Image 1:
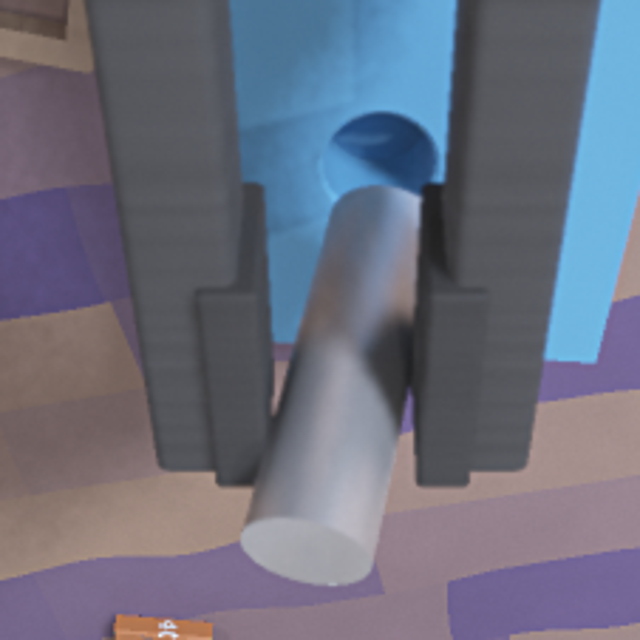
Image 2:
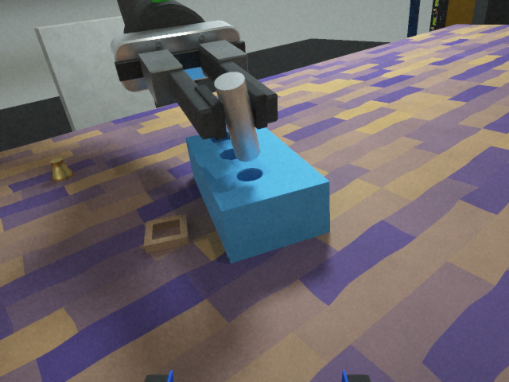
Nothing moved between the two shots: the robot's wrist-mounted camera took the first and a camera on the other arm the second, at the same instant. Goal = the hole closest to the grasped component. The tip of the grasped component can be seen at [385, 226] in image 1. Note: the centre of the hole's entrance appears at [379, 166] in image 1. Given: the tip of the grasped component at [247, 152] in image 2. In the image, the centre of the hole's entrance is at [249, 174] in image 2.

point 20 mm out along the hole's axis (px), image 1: [382, 239]
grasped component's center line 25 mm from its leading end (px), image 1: [350, 370]
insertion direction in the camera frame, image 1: [0.00, -0.64, 0.77]
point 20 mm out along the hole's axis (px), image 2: [245, 145]
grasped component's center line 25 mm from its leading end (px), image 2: [239, 121]
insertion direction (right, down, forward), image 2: [0.10, 0.87, 0.48]
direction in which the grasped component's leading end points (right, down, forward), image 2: [0.16, 0.65, 0.74]
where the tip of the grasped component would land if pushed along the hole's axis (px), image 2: [250, 174]
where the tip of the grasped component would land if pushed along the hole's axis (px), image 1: [383, 170]

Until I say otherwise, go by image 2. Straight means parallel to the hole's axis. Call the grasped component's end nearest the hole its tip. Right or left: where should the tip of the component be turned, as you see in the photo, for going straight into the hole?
left

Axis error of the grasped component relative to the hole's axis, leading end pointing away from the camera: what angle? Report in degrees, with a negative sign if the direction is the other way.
20

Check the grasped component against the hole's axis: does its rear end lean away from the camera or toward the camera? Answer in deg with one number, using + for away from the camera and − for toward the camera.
-20

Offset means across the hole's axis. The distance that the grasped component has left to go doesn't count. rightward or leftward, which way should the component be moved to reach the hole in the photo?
leftward
